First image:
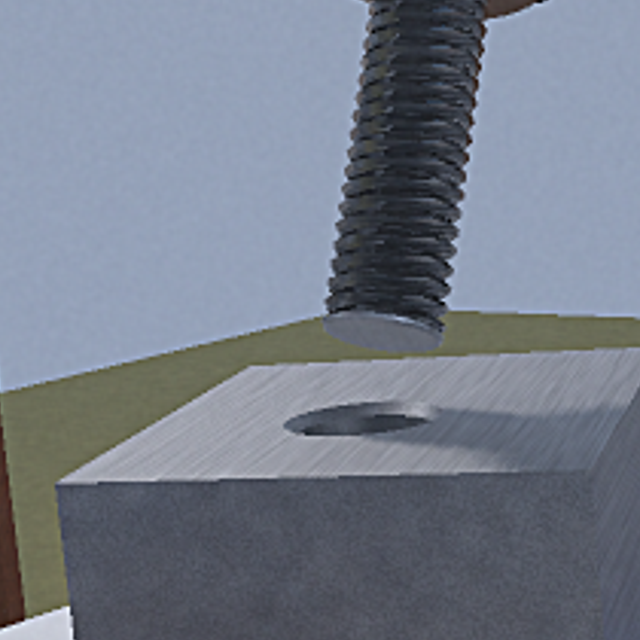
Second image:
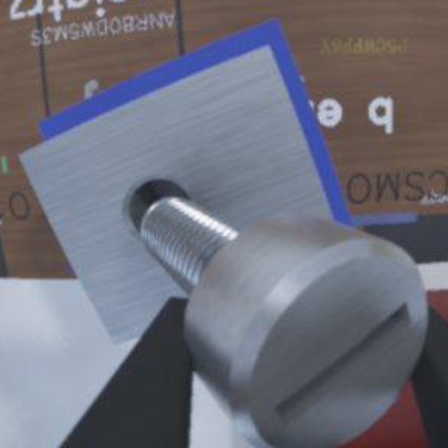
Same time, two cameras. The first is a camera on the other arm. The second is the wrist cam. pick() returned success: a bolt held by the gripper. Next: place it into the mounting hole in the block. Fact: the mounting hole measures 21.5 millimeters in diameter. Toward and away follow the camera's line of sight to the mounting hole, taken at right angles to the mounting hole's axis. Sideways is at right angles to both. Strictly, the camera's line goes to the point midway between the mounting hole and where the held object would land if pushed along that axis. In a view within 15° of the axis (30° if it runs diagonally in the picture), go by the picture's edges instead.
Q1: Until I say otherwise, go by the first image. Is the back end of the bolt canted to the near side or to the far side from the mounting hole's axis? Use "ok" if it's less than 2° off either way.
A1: far side
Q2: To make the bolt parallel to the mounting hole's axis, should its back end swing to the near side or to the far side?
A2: near side
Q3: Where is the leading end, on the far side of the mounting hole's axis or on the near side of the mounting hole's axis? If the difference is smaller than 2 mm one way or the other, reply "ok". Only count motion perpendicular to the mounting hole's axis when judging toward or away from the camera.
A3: far side
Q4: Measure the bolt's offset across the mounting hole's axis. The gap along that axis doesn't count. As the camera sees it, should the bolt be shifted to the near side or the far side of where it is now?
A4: the near side
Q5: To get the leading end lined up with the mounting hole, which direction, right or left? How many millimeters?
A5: left, 4.2 mm
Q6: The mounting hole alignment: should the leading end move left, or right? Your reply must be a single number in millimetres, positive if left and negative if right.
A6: 4.2
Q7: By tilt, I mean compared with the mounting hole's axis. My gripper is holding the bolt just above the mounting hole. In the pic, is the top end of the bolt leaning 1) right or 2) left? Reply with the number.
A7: 1
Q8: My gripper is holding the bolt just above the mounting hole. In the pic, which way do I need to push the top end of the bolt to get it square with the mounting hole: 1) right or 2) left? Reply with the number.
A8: 2
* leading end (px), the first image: (382, 336)
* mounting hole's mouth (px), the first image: (363, 418)
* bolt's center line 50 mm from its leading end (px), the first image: (423, 45)
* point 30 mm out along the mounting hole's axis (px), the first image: (344, 228)
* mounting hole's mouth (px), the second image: (159, 212)
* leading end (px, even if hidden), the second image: (171, 228)
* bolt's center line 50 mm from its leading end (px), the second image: (248, 288)
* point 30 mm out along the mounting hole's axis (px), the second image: (140, 246)
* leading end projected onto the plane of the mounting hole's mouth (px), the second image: (176, 216)
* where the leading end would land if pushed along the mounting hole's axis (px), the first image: (389, 411)
